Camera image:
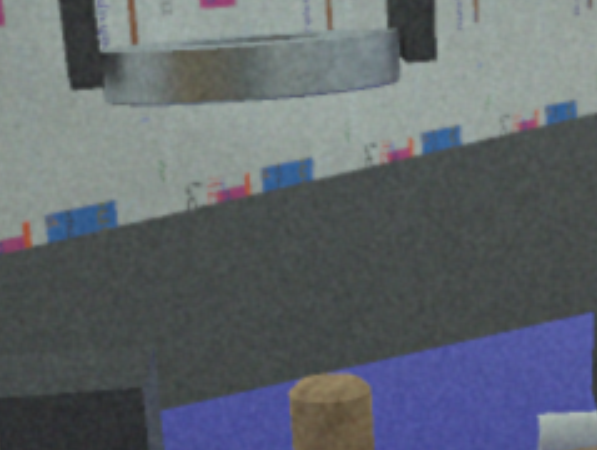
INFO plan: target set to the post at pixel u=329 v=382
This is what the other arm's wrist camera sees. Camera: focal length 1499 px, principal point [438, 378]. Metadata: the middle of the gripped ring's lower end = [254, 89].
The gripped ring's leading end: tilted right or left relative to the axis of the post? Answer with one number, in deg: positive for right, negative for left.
1
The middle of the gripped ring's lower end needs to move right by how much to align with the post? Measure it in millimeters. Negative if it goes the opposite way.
5.7
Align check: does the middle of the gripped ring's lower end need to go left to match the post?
no
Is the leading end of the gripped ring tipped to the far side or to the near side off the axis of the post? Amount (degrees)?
1 degree to the near side
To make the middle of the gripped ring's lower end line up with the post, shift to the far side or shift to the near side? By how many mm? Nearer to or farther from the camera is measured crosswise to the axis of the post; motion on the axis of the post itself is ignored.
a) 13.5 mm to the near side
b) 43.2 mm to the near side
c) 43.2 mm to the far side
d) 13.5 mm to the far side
b
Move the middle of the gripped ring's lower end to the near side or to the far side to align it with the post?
near side
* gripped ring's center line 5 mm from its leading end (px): [250, 46]
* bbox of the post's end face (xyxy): [297, 373, 361, 391]
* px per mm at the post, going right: 10.6
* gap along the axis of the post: 23.9 mm
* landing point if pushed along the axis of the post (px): [269, 288]
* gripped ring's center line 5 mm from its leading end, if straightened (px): [250, 46]
